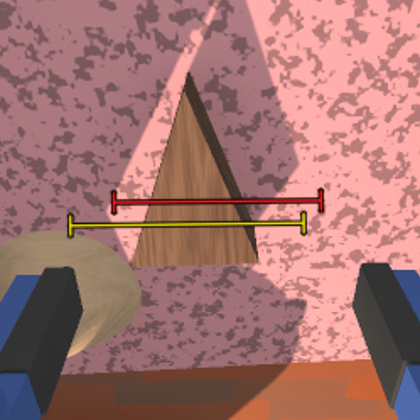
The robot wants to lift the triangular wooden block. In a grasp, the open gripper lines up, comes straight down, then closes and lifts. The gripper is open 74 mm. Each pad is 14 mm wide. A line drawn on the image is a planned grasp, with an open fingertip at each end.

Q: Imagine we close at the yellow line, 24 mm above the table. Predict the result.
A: A finger catches its edge, and pushes it aside.
